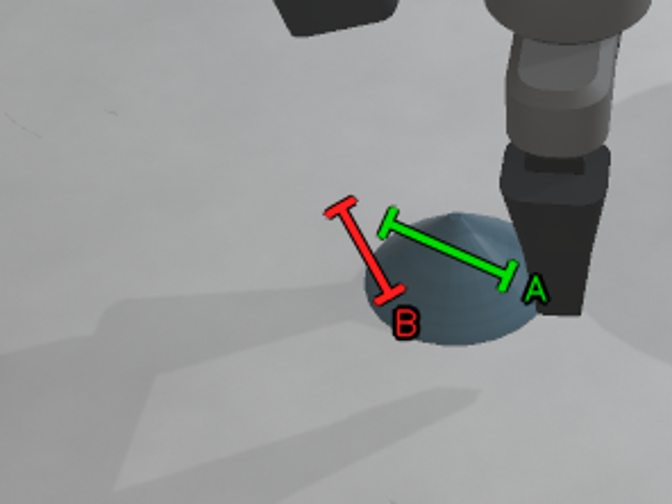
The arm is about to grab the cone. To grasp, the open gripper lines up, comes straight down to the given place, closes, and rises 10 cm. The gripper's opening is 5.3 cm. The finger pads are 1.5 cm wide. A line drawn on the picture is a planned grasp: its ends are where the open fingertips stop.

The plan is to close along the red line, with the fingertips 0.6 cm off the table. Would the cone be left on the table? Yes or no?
Yes
